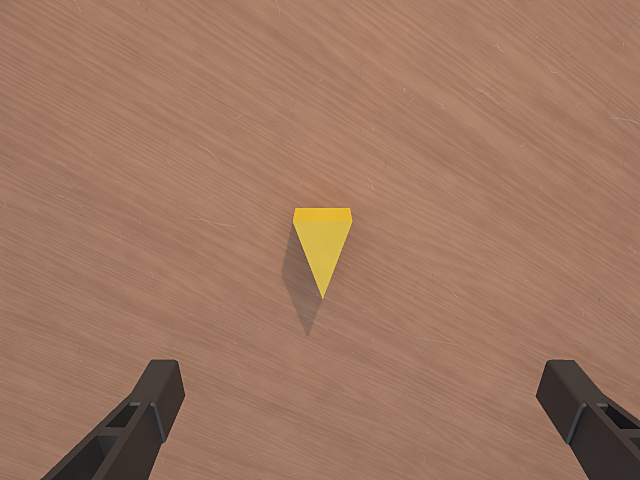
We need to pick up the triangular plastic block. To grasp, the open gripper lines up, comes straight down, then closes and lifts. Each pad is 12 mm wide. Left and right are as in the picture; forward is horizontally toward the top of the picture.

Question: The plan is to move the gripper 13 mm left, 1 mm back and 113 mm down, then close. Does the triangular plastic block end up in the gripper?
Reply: Yes
